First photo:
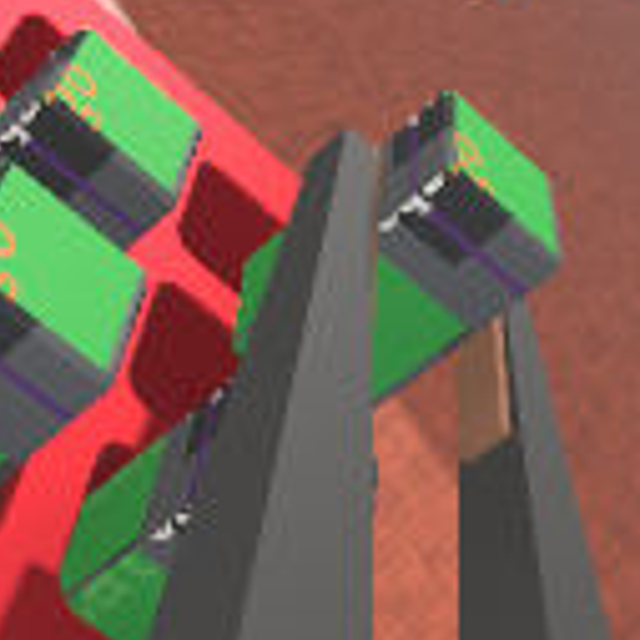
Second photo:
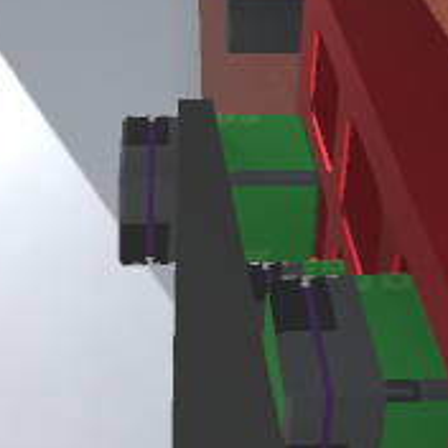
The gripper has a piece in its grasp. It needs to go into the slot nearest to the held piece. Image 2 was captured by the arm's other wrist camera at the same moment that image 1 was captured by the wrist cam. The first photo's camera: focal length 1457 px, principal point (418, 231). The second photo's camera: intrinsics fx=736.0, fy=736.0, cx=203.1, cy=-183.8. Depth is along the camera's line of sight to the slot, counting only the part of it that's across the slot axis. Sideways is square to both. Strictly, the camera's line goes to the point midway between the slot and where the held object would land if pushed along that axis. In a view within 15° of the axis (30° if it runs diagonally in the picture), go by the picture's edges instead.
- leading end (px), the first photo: (290, 348)
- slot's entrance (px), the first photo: (219, 386)
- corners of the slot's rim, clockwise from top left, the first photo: (164, 275), (299, 385), (278, 506), (126, 388)
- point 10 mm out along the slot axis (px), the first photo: (276, 340)
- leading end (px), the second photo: (308, 184)
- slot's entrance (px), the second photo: (358, 204)
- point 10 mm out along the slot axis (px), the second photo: (305, 205)
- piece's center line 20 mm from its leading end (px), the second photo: (202, 186)
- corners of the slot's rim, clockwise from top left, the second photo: (348, 110), (382, 202), (369, 310), (339, 206)
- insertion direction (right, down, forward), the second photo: [1.00, 0.01, 0.06]
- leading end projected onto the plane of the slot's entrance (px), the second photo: (357, 183)
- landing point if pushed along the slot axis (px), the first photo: (239, 389)
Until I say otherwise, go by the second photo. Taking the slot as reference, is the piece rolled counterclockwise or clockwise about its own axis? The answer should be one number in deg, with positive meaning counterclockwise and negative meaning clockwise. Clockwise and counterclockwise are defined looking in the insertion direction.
3.0
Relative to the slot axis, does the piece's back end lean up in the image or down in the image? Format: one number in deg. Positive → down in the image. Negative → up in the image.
0.0
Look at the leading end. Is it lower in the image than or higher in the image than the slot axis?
higher
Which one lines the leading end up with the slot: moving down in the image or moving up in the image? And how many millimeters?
3.5 mm down
